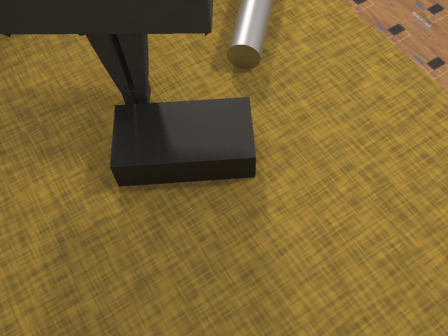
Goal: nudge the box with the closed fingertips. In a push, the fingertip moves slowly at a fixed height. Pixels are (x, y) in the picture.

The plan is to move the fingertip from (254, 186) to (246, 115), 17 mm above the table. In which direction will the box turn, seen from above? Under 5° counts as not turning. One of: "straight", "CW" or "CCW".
CCW
